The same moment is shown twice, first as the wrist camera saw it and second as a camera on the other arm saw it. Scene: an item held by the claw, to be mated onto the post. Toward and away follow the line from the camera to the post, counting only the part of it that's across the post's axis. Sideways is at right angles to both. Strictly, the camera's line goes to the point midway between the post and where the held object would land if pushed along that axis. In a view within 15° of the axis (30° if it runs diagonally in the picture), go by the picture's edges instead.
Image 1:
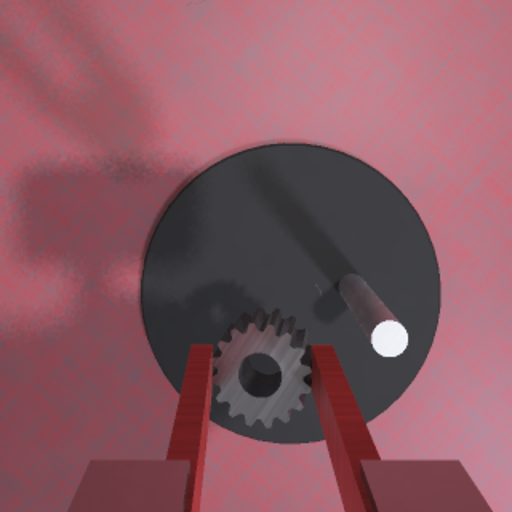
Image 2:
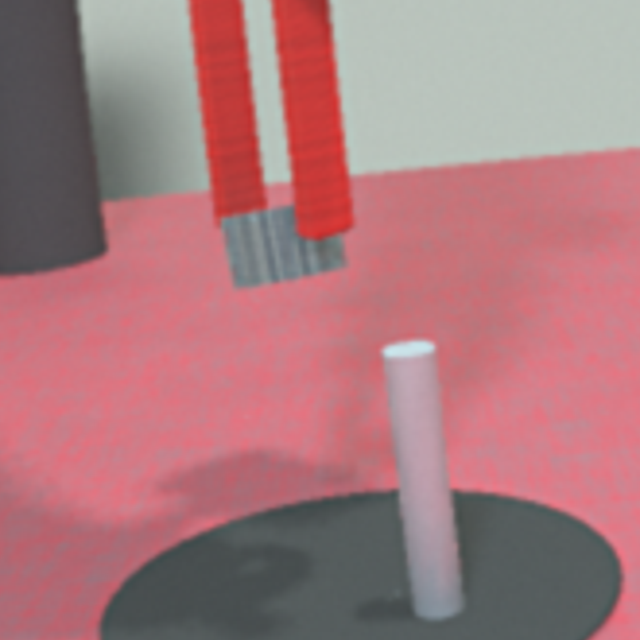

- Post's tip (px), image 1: (389, 338)
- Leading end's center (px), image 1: (267, 354)
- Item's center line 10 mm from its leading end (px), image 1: (262, 368)
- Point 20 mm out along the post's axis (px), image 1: (410, 367)
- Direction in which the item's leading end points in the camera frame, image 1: [0.17, 0.04, 0.98]
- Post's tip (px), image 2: (408, 349)
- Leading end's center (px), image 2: (291, 277)
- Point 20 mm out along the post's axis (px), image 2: (397, 246)
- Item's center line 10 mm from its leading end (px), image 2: (281, 230)
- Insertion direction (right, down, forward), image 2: [0.08, 0.96, 0.26]
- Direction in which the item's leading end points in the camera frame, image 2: [0.18, 0.98, 0.12]
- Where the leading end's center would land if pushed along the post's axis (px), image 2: (297, 328)
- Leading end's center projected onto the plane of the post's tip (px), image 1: (265, 339)
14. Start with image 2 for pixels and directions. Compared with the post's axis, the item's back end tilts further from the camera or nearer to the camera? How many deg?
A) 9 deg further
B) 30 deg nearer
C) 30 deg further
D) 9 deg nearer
A
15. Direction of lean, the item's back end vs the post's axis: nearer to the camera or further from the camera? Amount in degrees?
Further, 9 deg
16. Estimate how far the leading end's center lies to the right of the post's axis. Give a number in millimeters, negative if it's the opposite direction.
-21.5
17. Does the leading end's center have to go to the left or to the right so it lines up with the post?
Right
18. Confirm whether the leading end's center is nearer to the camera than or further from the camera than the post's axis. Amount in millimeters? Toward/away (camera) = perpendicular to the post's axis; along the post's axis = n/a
Further, 27.1 mm
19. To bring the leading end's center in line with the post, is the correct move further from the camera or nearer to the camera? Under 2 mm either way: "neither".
Nearer
